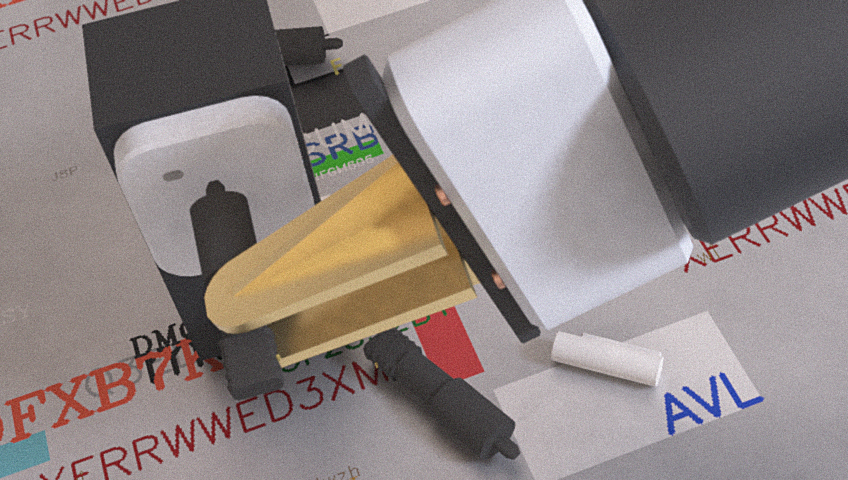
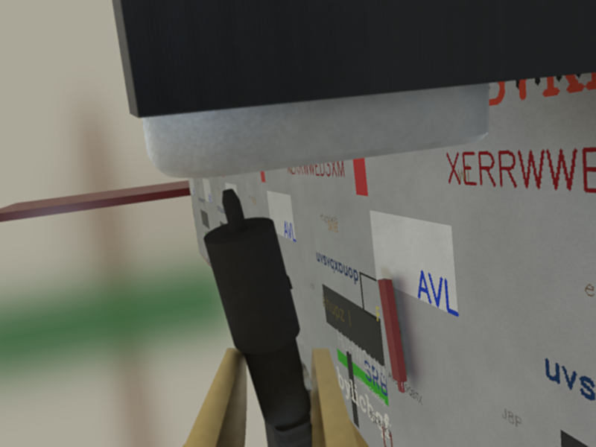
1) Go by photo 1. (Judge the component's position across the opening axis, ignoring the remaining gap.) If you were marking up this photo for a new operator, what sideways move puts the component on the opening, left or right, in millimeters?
Left, 10.1 mm
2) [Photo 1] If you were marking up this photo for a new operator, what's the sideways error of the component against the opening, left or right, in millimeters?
Right, 10.1 mm
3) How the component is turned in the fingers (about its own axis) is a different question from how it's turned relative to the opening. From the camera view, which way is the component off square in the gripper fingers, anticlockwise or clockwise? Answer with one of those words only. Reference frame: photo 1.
clockwise
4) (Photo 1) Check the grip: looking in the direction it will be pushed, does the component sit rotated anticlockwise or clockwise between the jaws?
It sits rotated clockwise between the jaws.
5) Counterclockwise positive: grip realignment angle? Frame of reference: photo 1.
+16°
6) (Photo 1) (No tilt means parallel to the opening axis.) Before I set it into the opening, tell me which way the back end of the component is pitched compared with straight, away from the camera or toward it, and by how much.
Away from the camera by 8°
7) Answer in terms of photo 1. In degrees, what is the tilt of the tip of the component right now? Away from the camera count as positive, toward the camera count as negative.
-8°
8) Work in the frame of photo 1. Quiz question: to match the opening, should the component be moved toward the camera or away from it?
Away from it
